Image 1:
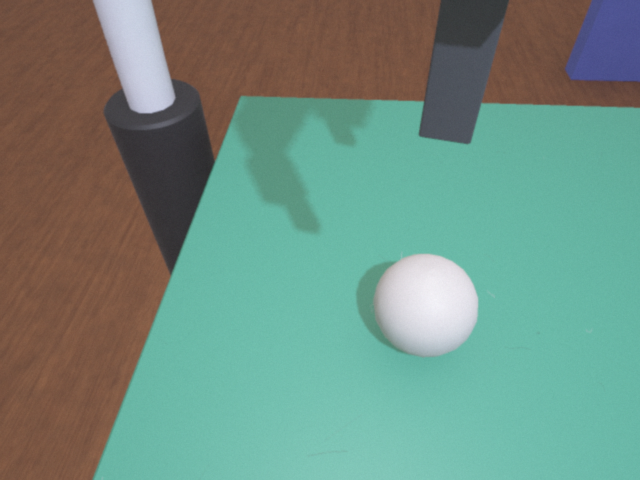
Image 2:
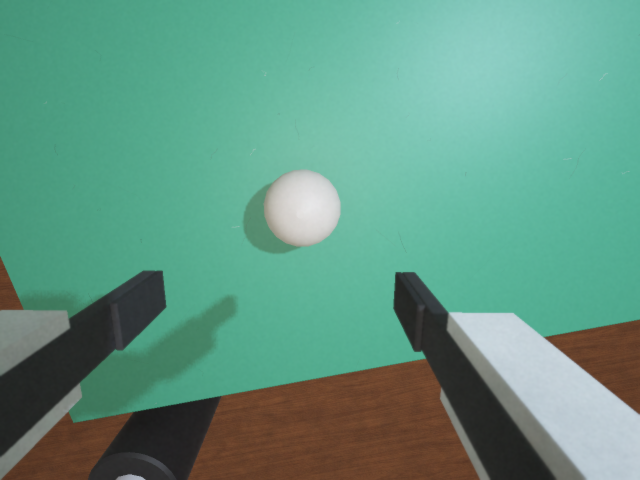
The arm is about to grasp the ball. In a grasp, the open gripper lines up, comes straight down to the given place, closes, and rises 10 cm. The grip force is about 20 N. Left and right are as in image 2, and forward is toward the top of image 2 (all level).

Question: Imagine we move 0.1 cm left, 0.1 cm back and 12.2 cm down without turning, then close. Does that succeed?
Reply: No.
